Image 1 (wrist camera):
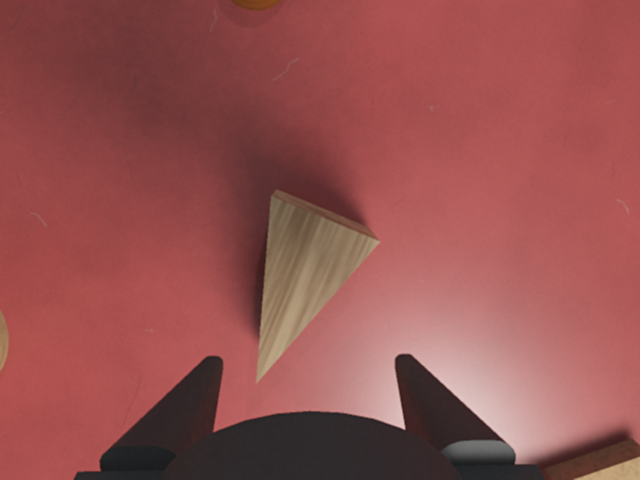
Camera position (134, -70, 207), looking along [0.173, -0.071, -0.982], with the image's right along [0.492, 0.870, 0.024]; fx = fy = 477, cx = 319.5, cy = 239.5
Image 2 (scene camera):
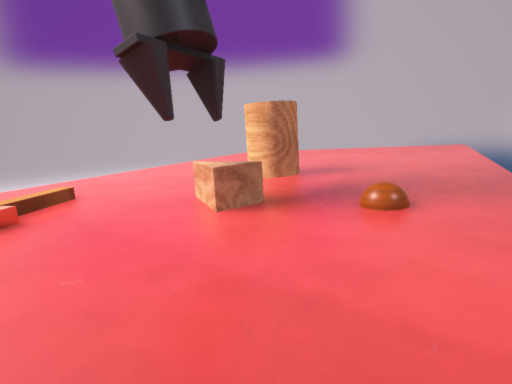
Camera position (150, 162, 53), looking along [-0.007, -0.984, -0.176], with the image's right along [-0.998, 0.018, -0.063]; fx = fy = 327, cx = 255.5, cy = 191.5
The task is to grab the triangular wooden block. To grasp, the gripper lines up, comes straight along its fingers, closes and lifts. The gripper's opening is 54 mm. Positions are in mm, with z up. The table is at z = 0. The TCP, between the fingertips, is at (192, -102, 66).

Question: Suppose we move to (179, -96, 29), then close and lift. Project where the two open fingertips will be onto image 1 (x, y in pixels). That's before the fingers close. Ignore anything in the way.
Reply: (236, 285) and (376, 284)

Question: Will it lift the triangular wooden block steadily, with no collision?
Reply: Yes.
